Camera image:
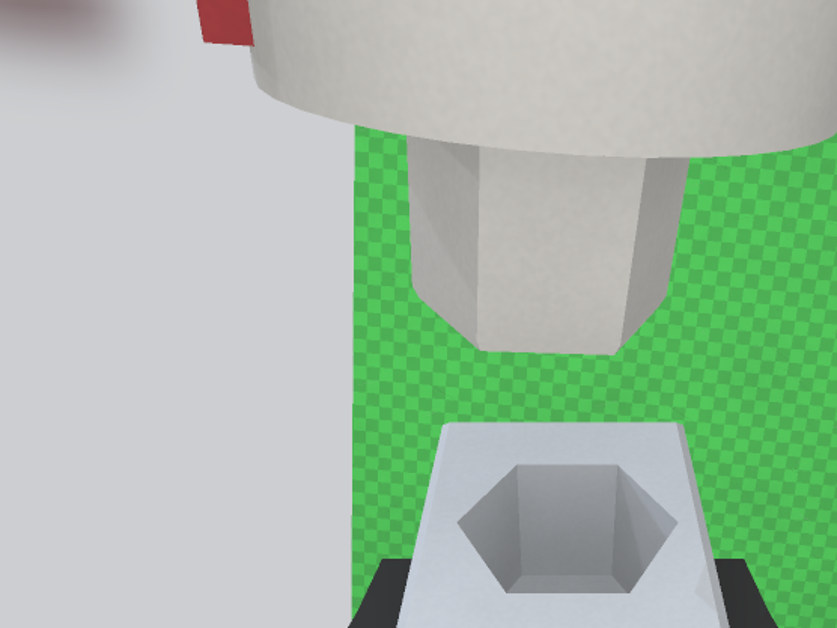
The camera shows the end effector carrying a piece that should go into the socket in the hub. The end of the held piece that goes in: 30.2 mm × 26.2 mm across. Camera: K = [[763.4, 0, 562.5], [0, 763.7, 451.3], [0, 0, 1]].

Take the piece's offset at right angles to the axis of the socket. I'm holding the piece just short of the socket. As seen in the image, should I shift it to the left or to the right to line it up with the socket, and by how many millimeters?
To the right, 3.2 mm
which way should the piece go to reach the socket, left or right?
right
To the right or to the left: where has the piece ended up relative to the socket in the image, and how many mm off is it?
To the left, 3.2 mm
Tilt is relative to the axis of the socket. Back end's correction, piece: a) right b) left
b
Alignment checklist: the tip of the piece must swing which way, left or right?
right
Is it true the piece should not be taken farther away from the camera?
Yes
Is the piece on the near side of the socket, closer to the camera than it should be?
No
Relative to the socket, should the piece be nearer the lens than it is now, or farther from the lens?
Nearer
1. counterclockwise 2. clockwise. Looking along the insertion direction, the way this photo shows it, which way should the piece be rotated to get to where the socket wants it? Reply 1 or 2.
2
